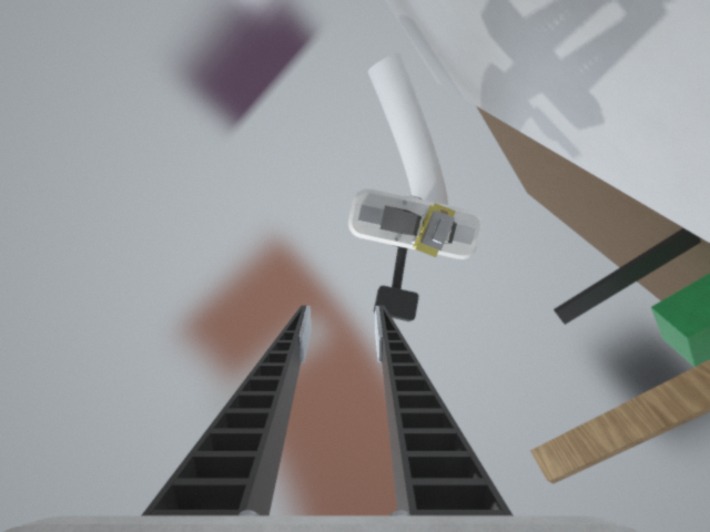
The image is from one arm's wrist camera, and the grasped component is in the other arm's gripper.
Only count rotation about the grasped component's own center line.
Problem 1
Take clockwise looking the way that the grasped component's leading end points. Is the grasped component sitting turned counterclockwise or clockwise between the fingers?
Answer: Counterclockwise

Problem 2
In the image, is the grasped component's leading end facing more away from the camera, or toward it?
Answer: Toward
